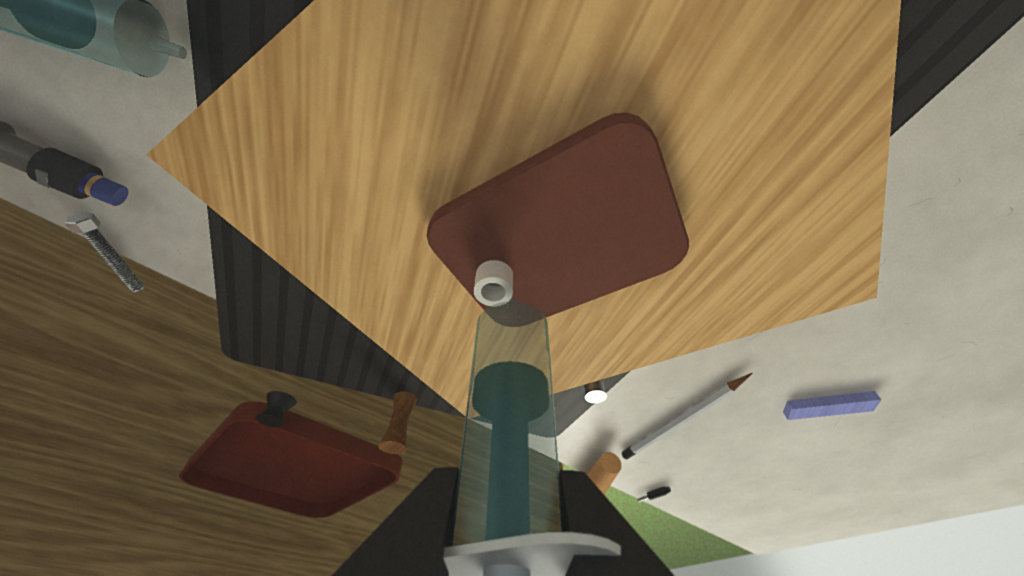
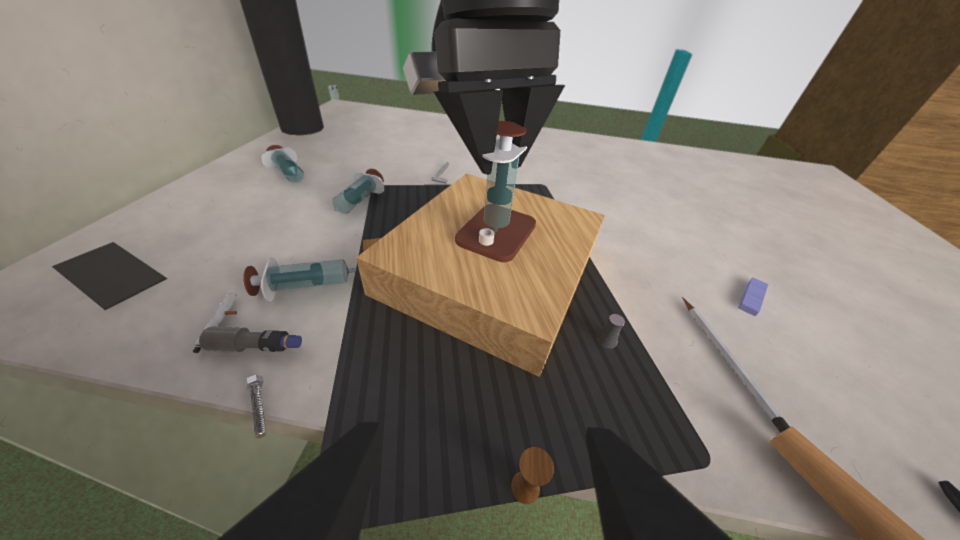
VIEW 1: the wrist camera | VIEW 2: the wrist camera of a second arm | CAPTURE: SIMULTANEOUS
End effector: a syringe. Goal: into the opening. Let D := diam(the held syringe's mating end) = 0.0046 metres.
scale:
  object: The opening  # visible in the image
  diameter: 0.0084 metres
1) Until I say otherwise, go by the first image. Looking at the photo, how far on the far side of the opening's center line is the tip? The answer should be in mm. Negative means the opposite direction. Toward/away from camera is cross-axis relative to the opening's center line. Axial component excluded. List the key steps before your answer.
The first image: tip at [512, 303], opening at [493, 292]
The second image: tip at [495, 231], opening at [486, 232]
Let g be the gap along the axis, d the offset away from the first image's camera, and s the offset to the right in the first image
s ≈ 6.8 mm
In the first image it looks 3.1 mm out along the axis: 0.67 g + 0.74 d - 0.03 s = 3.1
In the second image it looks 2.1 mm out along the axis: 0.81 g - 0.48 d + 0.32 s = 2.1
Solving: g = 1.7 mm, d = 3.0 mm
Answer: 3.0
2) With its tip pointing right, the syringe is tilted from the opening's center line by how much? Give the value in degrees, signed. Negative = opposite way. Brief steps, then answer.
Tip at [512, 303]
50 mm back along its center line: [509, 447]
If it were straight, that would be at [509, 447]
The difference has a component of 0.0 px right
At about 4.21 px/mm, that's 0.0 / 4.21 = 0.0 mm
Its rear end leans asin(0.0 / 50) = 0° that way
Answer: 0
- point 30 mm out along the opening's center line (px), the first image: [487, 364]
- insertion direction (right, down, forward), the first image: [0.02, -0.66, 0.75]
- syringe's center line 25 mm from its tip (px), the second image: [498, 206]
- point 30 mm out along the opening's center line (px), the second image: [489, 202]
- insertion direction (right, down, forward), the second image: [-0.08, 0.75, 0.66]
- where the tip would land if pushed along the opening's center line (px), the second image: [495, 232]
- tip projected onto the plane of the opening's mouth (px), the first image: [512, 299]
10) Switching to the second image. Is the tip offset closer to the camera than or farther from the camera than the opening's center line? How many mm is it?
1.5 mm farther
